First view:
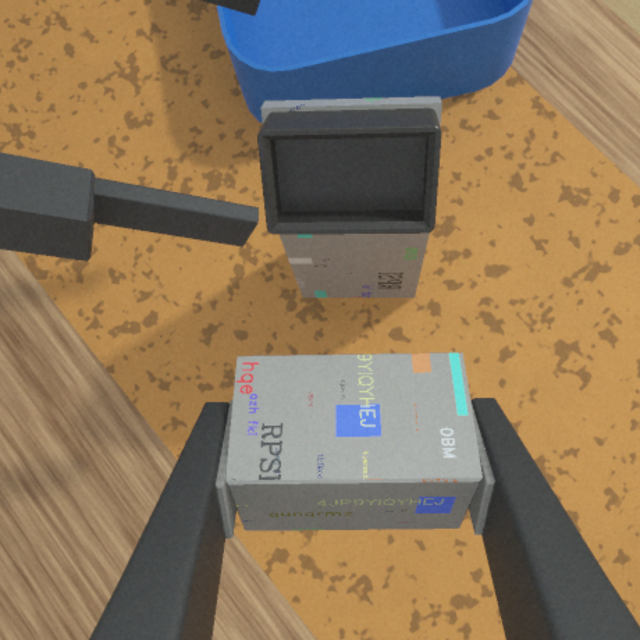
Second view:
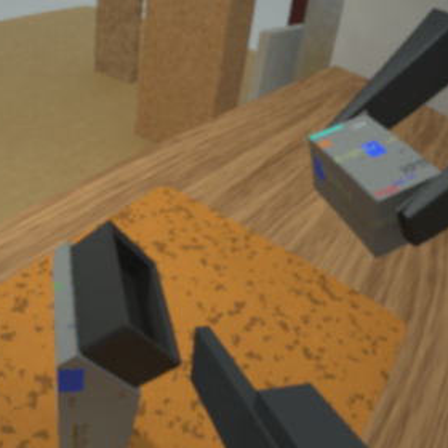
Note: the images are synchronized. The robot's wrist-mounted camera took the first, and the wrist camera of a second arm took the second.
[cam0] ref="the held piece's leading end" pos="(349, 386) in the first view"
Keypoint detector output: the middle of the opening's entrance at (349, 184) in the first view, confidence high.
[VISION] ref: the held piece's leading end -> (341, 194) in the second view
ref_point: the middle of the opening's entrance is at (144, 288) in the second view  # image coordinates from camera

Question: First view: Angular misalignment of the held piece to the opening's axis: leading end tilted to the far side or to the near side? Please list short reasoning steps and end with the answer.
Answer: If it were straight, the held piece would be seen about 39° from end-on
It's seen about 57° from end-on
Its tail end leans 57 - 39 = 18° to the far side, so its leading end points to the near side
=> near side
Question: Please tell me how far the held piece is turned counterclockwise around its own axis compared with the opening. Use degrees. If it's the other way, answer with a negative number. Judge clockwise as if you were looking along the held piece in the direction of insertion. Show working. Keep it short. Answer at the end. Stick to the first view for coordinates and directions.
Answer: Across its leading end, its midline runs from (247, 387) to (450, 384)
Matched to the opening, that would run from (248, 389) to (451, 383)
So it's rolled about 2° clockwise
=> -2
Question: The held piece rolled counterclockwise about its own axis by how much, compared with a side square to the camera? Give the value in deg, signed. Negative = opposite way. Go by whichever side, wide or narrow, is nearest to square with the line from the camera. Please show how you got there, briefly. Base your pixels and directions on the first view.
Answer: Across its leading end, its midline runs from (247, 387) to (450, 384)
Square to the camera, that would run from (248, 388) to (451, 383)
So it's rolled about 1° clockwise
=> -1
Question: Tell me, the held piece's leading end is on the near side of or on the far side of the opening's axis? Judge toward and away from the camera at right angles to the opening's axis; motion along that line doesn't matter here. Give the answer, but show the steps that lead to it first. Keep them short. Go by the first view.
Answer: The first view: leading end at (349, 386), opening at (349, 184)
The second view: leading end at (341, 194), opening at (144, 288)
Let g be the gap along the axis, d the offset away from the first view's camera, and s the offset to the right in the first view
s ≈ 4.4 mm
In the first view it looks 46.6 mm out along the axis: 0.35 g + 0.94 d - 0.03 s = 46.6
In the second view it looks 85.3 mm out along the axis: 0.95 g + 0.2 d + 0.26 s = 85.3
Solving: g = 84.8 mm, d = 18.2 mm
=> far side
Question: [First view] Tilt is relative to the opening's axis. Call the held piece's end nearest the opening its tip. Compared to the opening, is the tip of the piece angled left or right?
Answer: Left.
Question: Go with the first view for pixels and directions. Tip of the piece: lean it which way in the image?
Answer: Right
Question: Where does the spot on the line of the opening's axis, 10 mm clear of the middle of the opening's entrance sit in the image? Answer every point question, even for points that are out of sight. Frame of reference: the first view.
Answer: (347, 195)
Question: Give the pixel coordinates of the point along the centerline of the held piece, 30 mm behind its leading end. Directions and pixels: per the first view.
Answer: (352, 502)
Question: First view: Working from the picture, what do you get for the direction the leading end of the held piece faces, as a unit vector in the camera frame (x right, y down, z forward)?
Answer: [0.00, -0.83, 0.56]
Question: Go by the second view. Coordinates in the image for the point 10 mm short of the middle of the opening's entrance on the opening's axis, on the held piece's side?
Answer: (164, 275)
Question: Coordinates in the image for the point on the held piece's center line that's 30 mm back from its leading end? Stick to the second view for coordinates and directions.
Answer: (399, 169)
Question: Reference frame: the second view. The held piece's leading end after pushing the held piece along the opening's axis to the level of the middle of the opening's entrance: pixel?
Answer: (168, 305)
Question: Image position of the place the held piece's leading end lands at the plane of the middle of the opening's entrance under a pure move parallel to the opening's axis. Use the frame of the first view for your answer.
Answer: (358, 235)
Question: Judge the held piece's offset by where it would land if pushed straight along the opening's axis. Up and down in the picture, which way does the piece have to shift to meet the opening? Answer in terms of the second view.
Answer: Up
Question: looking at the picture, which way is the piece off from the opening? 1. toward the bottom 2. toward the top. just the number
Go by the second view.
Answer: 1
